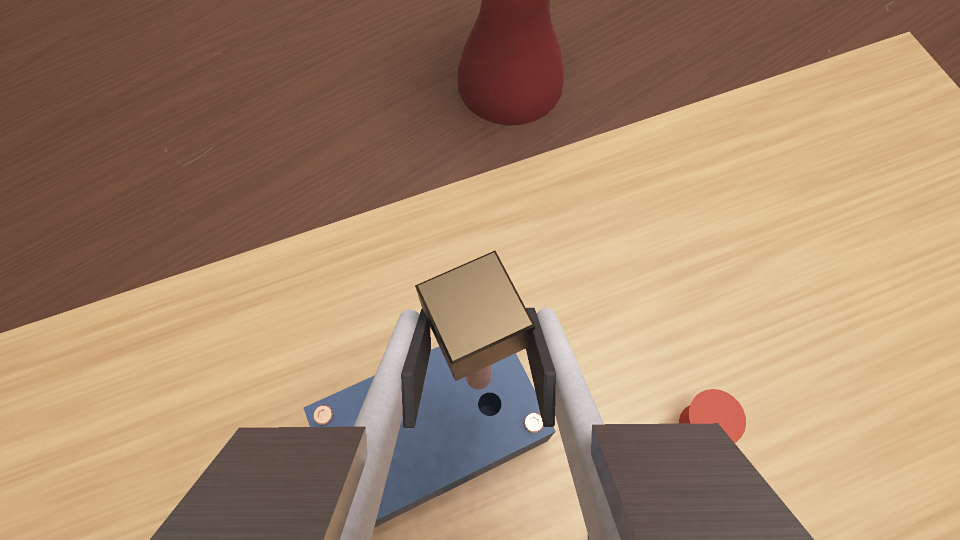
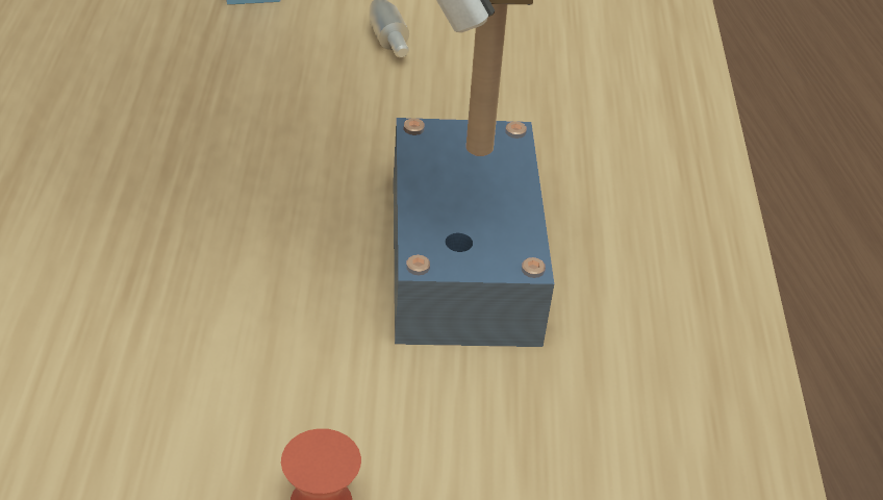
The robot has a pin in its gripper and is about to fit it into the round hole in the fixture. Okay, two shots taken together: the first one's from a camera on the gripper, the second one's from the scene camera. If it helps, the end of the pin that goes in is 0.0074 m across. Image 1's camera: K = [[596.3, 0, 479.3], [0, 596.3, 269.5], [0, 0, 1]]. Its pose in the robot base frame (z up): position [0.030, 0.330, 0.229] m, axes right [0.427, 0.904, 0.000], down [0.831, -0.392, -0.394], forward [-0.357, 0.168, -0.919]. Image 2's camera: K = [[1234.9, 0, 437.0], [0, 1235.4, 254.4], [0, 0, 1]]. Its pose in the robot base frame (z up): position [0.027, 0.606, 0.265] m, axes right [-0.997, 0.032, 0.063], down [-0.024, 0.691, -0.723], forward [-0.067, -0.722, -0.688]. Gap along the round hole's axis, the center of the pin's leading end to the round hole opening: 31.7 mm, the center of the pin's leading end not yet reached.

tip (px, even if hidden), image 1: (478, 377)
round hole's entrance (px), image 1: (489, 404)
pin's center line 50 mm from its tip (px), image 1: (475, 328)
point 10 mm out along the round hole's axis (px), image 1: (490, 398)
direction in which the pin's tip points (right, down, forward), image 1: [0.01, 0.38, 0.93]
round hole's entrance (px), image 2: (459, 242)
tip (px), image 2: (479, 150)
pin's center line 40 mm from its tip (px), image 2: (491, 21)
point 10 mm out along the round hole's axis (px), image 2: (461, 216)
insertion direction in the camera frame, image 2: [-0.06, 0.72, 0.69]
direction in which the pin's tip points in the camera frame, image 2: [-0.05, 0.74, 0.68]
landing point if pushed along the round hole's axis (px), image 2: (469, 236)
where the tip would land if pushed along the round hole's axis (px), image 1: (478, 398)
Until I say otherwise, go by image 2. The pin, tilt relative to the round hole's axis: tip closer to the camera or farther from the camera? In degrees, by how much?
closer, 0.9°
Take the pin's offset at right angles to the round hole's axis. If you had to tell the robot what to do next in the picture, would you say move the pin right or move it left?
I'd say move it left.
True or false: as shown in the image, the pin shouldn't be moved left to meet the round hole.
False
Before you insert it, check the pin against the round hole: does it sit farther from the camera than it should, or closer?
Farther
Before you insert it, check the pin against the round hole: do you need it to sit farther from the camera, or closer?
Closer
